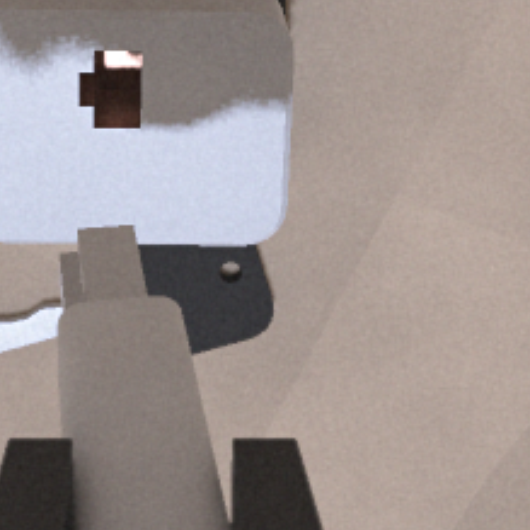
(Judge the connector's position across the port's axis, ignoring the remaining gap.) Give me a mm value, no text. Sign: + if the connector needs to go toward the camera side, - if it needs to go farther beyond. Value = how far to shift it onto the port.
8.5

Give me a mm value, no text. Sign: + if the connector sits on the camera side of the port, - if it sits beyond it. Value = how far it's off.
-8.5

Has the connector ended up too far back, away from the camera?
Yes

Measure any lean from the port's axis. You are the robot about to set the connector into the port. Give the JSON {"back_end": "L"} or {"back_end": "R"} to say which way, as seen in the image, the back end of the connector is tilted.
{"back_end": "R"}

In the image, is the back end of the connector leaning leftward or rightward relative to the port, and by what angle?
Rightward, 8.3°

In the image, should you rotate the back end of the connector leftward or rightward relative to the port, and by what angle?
Leftward, 8.3°

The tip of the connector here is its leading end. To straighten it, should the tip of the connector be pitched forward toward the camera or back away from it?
The tip should be pitched back away from the camera.

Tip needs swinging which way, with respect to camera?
Away from the camera.

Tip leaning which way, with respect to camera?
Toward the camera.
